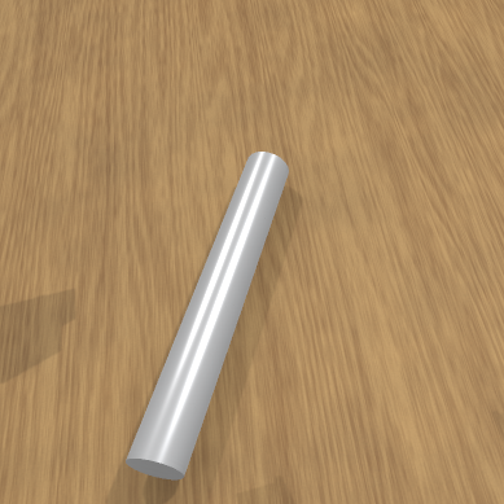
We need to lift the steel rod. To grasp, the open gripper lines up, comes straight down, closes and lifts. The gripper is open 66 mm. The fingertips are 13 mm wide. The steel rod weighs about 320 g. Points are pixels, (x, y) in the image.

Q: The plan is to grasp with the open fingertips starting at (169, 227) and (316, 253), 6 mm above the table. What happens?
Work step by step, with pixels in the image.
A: Way in: clear.
The fingers overlap it by 13 mm from their tips.
Width at the pads: 19 mm
Once gripped, the pads press on it head-on.
Weight: about 320 g
Center of mass: (220, 293), 29 mm horizontally from the middle of where it's gripped
The pads can hold that.
Answer: It's held firmly, and lifts cleanly.
